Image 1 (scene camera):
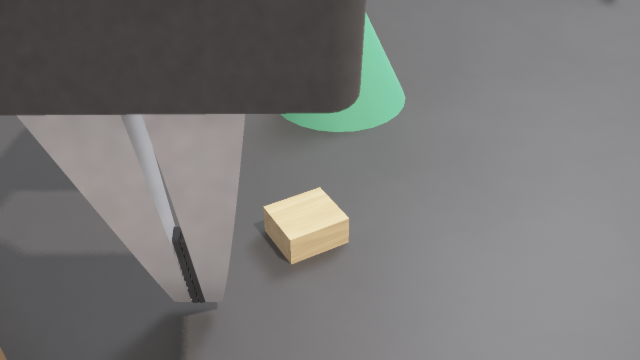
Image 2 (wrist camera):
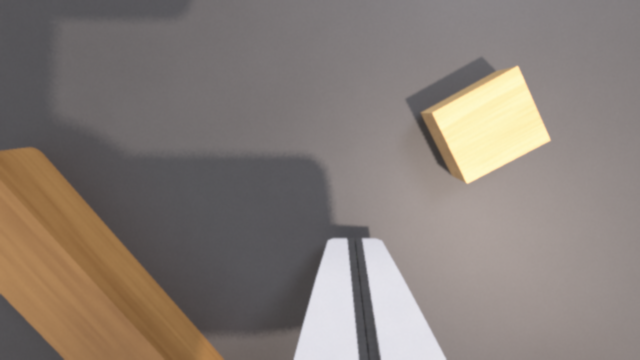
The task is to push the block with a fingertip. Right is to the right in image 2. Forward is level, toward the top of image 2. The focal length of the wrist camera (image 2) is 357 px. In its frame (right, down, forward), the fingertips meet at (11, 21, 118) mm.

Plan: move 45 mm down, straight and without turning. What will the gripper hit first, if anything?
The table
